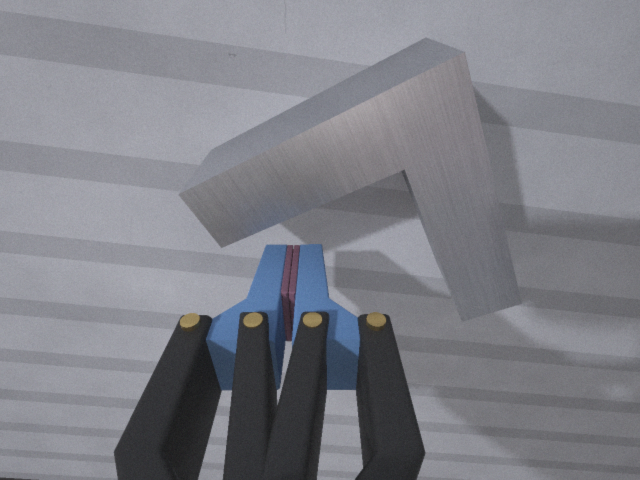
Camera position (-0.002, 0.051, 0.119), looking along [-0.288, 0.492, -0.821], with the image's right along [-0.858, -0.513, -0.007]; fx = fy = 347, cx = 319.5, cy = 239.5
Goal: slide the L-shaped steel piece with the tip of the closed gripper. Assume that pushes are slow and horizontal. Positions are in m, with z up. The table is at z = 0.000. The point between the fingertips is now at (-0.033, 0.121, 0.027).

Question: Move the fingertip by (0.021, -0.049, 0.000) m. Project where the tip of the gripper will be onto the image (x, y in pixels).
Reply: (314, 107)

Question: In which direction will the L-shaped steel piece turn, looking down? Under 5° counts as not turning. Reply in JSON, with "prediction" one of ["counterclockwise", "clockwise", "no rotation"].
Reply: {"prediction": "clockwise"}

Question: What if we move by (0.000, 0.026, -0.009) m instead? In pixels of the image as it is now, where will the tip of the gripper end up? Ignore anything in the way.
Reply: (266, 296)

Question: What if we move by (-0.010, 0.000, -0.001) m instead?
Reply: (321, 278)

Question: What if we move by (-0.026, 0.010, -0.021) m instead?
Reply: (341, 277)

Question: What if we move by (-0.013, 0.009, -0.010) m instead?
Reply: (314, 281)

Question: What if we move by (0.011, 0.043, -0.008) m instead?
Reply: (222, 315)

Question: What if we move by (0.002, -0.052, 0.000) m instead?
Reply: (380, 138)

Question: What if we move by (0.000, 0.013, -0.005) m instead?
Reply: (279, 284)
